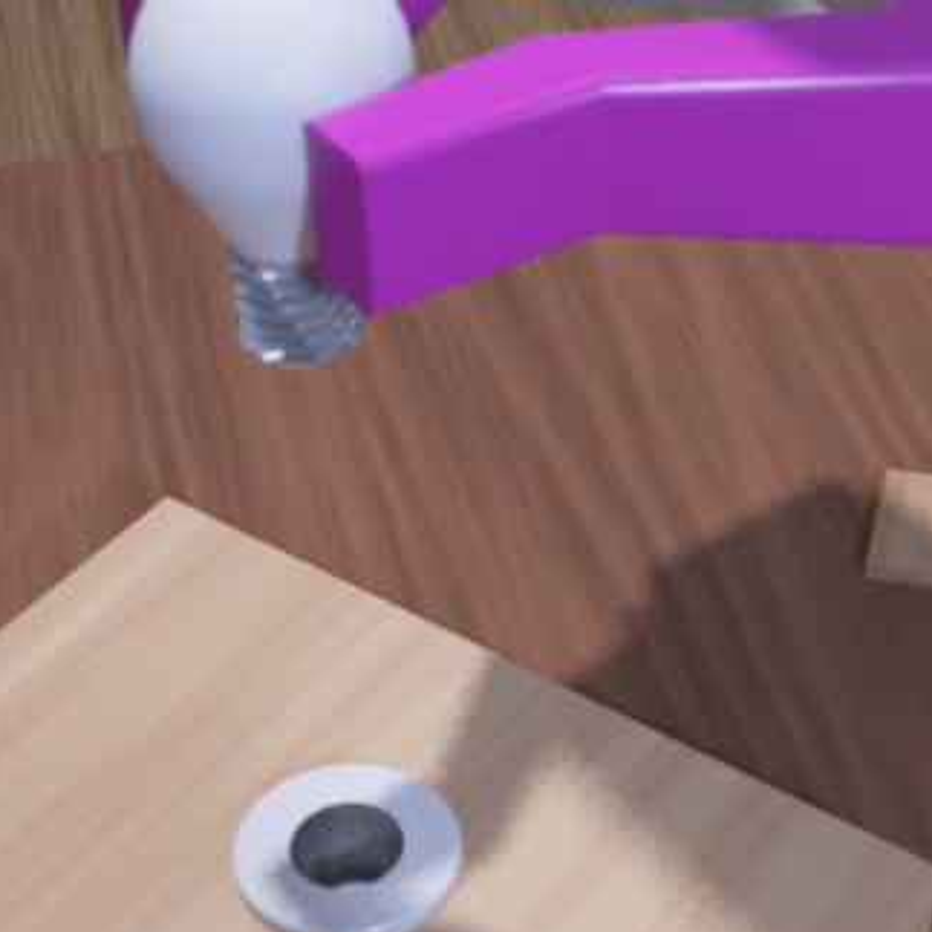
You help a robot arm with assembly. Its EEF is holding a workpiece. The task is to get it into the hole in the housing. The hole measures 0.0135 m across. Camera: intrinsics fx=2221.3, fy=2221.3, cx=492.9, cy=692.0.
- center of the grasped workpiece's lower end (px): [302, 334]
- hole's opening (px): [346, 845]
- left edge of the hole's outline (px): [288, 852]
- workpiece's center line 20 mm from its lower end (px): [280, 145]
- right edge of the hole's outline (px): [404, 837]
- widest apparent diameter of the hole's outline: 116 px
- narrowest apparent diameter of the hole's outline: 87 px
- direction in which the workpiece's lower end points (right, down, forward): [0.03, 0.71, 0.71]
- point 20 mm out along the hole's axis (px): [331, 724]
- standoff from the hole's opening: 71 mm
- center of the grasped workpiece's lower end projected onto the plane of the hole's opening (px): [360, 837]
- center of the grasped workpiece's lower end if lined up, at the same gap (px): [284, 341]
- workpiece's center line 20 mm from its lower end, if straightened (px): [279, 145]

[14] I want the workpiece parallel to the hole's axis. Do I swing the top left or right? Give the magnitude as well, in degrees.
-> 0°

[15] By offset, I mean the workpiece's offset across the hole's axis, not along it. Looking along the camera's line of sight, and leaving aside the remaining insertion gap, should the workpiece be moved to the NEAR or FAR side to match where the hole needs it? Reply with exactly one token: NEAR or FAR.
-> NEAR

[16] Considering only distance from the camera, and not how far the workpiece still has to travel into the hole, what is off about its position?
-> It is too far from the camera
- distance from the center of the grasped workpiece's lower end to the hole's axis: 2 mm
